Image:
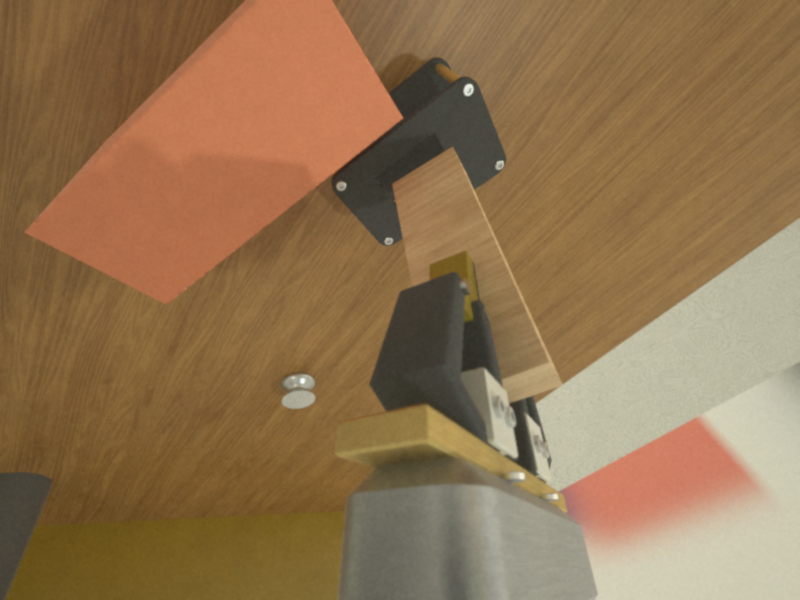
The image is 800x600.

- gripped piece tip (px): (429, 179)
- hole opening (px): (413, 172)
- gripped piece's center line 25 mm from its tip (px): (439, 208)
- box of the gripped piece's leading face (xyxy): [392, 146, 467, 208]
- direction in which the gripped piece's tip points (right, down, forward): [-0.13, -0.76, 0.64]
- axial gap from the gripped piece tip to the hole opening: 15.1 mm
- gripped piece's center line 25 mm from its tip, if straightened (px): (445, 203)
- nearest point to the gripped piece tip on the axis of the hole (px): (421, 184)
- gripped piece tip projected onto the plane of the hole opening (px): (421, 166)
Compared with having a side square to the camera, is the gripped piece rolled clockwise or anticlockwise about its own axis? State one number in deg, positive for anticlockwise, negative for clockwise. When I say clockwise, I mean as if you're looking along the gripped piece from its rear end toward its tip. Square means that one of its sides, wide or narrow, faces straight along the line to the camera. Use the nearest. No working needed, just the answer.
12
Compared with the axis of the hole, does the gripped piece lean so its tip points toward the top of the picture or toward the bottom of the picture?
up
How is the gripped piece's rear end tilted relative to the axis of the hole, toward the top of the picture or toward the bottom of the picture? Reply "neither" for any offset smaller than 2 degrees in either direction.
down
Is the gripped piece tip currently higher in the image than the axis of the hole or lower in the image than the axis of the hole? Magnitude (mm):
higher, 2.5 mm
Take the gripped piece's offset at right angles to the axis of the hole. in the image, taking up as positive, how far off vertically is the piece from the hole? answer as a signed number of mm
+2.5 mm
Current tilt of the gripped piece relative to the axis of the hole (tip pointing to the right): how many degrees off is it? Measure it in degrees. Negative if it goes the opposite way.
7
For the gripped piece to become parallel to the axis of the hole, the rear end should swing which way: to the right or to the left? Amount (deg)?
right, 7 degrees
